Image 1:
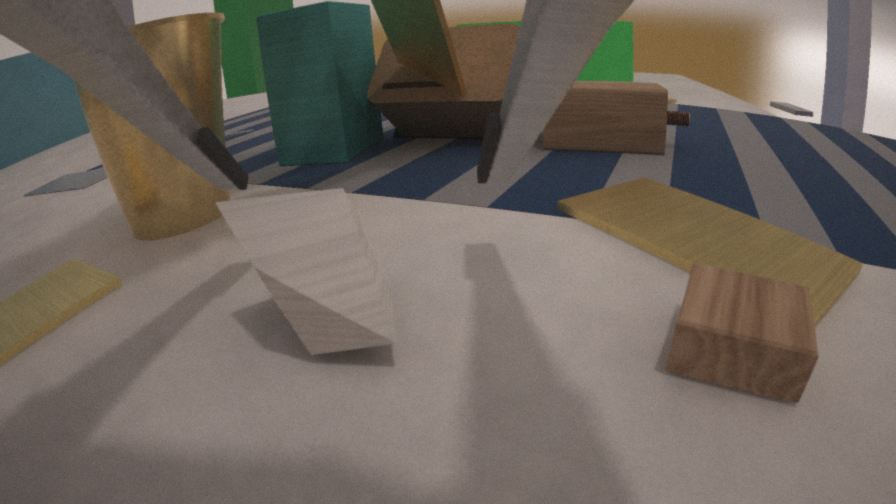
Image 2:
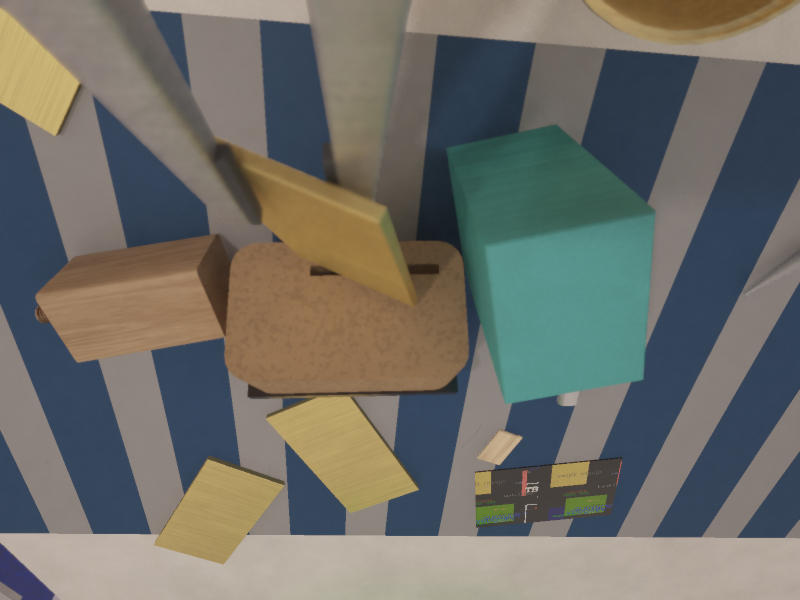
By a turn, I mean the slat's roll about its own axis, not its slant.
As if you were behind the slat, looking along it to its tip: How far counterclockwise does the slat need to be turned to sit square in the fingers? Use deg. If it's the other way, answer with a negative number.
26

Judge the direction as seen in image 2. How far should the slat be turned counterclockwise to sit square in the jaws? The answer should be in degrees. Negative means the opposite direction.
26

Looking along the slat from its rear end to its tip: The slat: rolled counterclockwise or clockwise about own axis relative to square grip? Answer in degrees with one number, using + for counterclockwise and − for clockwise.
-26

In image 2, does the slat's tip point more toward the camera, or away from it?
away

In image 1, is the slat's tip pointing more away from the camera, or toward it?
away
